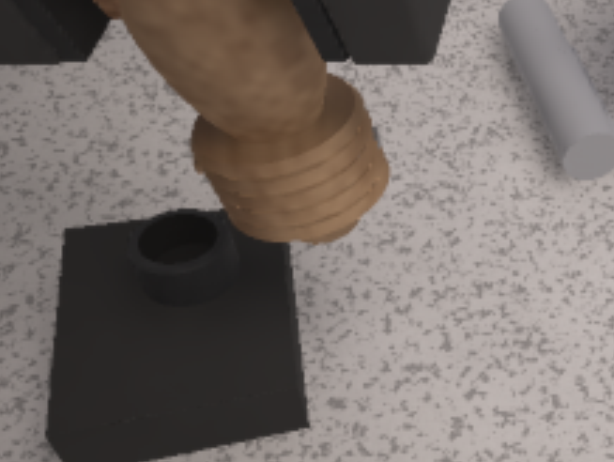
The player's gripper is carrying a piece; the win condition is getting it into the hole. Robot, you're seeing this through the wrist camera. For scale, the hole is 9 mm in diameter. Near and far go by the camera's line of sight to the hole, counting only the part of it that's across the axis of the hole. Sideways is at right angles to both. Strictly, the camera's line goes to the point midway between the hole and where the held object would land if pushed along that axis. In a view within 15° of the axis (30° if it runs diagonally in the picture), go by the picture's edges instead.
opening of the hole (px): (178, 238)
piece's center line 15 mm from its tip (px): (279, 123)
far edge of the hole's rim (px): (172, 215)
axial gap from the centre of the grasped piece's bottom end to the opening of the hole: 10.8 mm
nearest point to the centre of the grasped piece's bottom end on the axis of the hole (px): (154, 176)
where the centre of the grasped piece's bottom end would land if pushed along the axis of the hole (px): (339, 279)

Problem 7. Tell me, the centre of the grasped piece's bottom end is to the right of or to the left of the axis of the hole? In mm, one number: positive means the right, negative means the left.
16.3

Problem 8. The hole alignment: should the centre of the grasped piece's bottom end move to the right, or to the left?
left

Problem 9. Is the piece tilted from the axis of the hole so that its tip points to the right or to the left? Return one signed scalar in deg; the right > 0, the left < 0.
9

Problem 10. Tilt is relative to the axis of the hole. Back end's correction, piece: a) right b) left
a

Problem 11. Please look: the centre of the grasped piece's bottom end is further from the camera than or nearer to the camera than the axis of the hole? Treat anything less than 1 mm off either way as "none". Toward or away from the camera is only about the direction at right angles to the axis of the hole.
nearer
